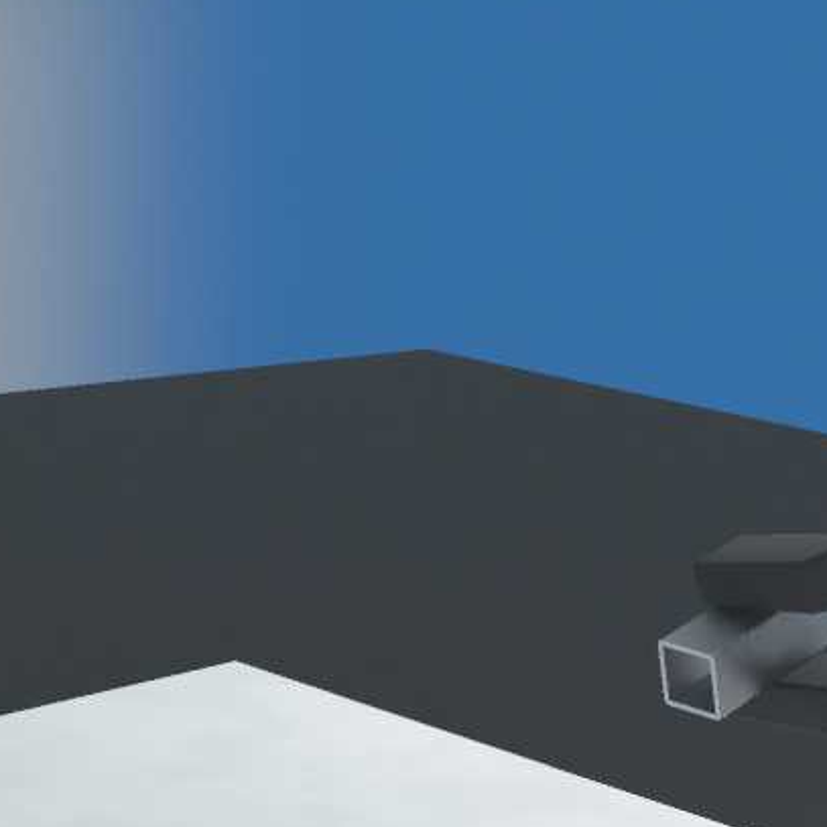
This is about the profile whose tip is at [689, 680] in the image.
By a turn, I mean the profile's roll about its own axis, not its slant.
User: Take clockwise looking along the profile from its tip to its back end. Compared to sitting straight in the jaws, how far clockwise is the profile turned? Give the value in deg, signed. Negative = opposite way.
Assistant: +9
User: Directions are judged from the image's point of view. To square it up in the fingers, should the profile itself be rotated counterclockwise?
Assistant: Yes
